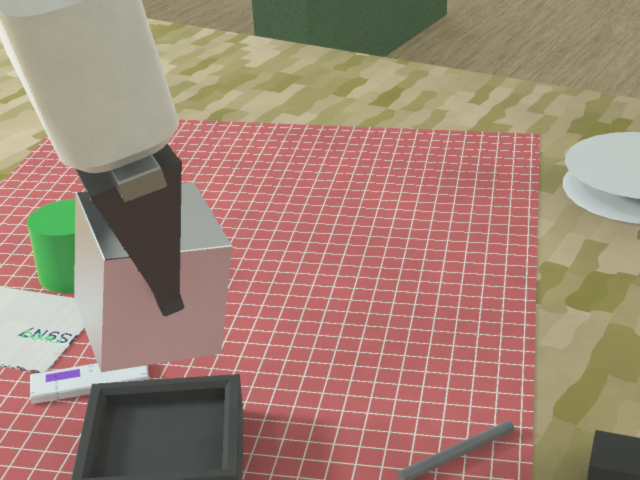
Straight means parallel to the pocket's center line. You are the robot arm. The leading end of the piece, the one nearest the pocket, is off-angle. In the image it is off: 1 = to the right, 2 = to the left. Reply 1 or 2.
2
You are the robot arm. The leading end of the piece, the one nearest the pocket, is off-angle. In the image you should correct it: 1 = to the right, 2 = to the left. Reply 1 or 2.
1
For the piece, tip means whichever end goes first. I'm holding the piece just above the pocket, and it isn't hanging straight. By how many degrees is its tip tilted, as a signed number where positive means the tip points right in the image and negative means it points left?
-9°
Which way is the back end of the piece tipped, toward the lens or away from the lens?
Toward the lens
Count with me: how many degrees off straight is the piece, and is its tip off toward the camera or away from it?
4 degrees, away from the camera.
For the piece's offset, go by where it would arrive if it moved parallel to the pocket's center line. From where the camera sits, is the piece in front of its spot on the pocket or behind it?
behind
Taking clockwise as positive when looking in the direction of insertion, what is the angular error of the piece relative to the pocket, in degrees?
-20°
